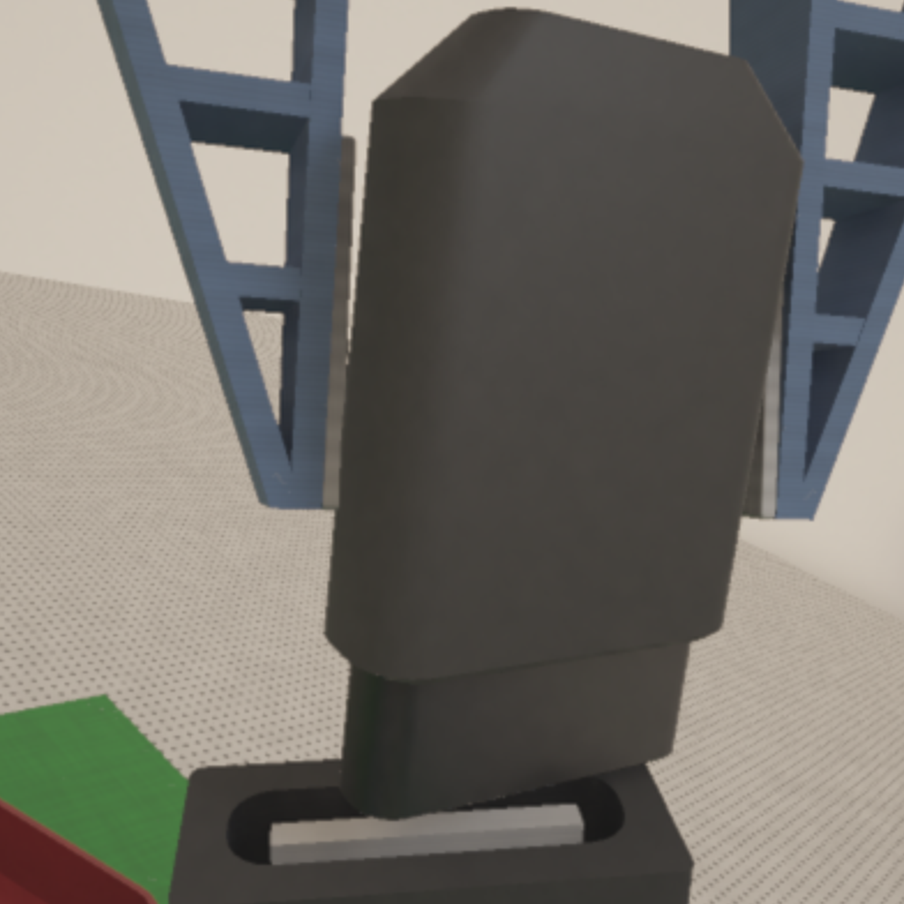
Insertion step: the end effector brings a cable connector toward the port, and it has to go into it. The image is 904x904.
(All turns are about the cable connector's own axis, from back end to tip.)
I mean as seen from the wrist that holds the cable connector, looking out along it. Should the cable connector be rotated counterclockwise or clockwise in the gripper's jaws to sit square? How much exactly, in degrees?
Clockwise, 14°

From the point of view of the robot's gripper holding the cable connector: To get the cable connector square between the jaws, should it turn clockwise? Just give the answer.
Yes

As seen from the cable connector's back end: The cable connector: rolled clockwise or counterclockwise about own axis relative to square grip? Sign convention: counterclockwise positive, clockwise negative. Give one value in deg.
14

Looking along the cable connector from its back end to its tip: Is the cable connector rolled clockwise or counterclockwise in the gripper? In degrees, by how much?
Counterclockwise, 14°
